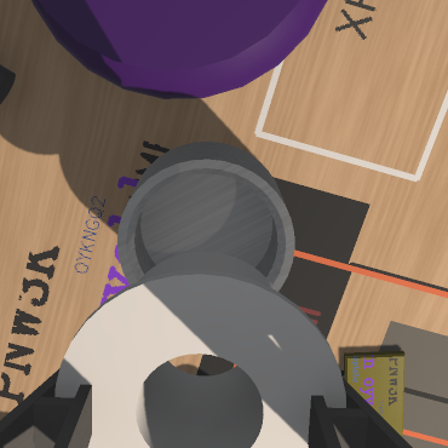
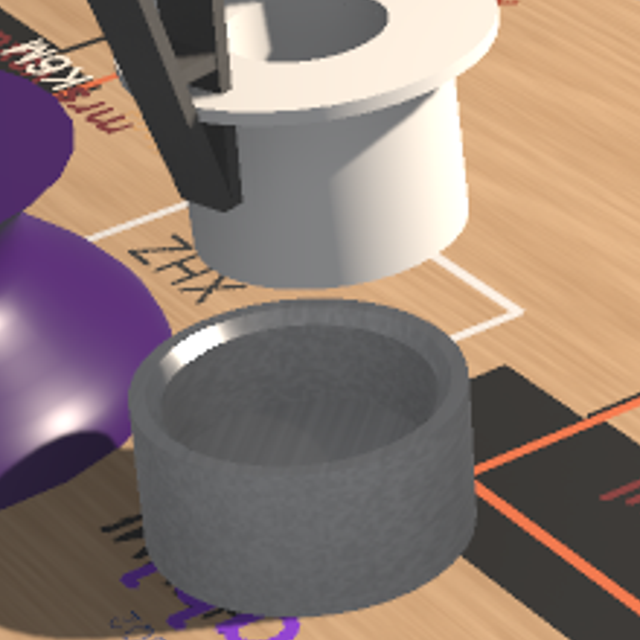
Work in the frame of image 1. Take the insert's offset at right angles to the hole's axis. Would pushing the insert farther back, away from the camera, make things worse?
Yes

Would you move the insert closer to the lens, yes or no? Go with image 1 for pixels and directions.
Yes

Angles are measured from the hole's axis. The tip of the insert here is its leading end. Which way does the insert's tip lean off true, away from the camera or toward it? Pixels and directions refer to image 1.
Away

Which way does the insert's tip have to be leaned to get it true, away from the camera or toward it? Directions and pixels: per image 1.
Toward

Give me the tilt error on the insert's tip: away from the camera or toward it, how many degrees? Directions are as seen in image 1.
Away from the camera, 2.9°
